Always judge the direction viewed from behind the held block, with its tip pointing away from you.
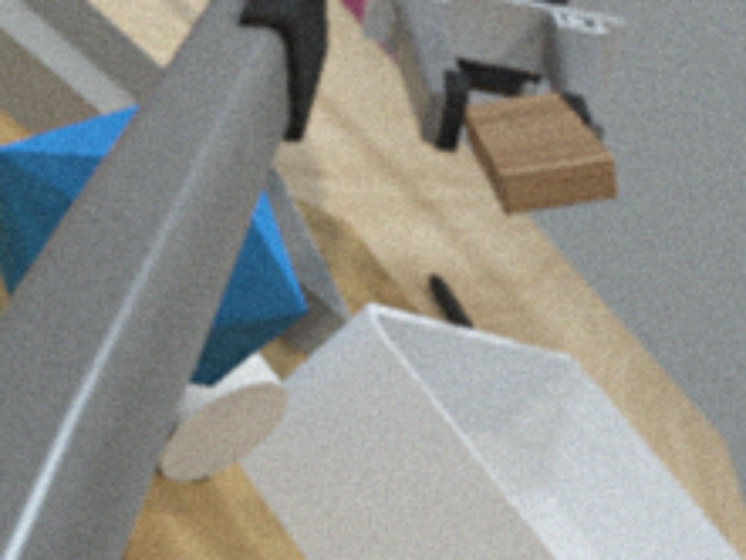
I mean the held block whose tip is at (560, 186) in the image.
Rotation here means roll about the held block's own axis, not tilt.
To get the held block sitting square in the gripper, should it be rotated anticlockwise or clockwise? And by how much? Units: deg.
19 deg anticlockwise
